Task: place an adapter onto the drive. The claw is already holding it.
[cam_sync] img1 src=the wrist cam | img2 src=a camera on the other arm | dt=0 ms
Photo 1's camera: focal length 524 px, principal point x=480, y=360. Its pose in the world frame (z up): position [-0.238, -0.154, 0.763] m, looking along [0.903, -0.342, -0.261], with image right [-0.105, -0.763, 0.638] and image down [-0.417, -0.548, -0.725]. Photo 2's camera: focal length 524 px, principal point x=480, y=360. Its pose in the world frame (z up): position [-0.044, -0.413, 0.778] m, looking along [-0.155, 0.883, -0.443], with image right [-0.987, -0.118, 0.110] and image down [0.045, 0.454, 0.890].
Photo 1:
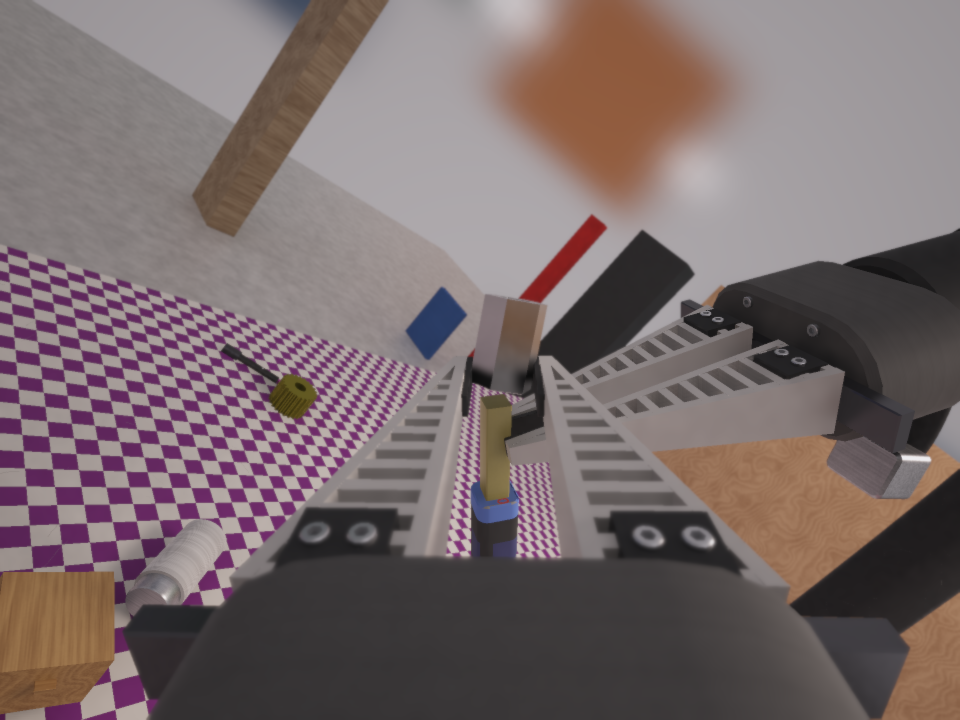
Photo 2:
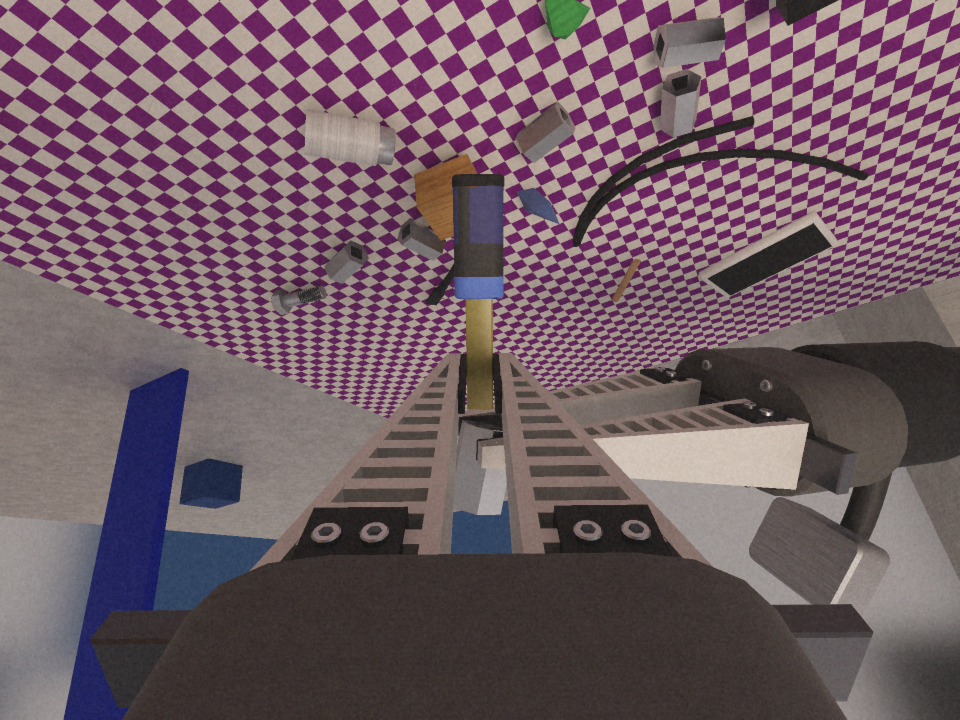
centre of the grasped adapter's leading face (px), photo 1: x=500, y=385
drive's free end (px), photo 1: x=495, y=401
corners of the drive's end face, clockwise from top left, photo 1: x=479, y=396, x=504, y=393, x=512, y=406, x=486, y=409
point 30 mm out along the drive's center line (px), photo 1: x=497, y=323
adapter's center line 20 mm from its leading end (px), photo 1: x=510, y=330
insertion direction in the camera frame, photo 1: [0.00, 0.91, 0.42]
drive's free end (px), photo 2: x=480, y=405
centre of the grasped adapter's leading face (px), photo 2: x=489, y=425
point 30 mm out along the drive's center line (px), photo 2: x=480, y=479
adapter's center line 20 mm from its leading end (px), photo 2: x=478, y=478
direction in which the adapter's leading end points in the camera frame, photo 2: [0.20, -0.98, 0.02]
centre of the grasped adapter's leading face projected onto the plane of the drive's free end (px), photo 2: x=488, y=405
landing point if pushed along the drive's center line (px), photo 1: x=499, y=405
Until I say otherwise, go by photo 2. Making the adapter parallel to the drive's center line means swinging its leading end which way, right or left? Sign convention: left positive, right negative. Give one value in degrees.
12
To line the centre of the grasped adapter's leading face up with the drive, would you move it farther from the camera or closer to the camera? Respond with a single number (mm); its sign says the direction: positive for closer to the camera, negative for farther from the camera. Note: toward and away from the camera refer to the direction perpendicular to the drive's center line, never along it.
-0.4
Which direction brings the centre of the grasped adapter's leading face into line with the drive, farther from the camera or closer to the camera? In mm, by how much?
0.4 mm farther
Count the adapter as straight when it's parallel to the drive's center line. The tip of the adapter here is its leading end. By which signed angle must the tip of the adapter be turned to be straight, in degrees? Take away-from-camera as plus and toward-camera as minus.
-14°
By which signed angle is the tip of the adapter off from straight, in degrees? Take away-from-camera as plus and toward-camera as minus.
+14°
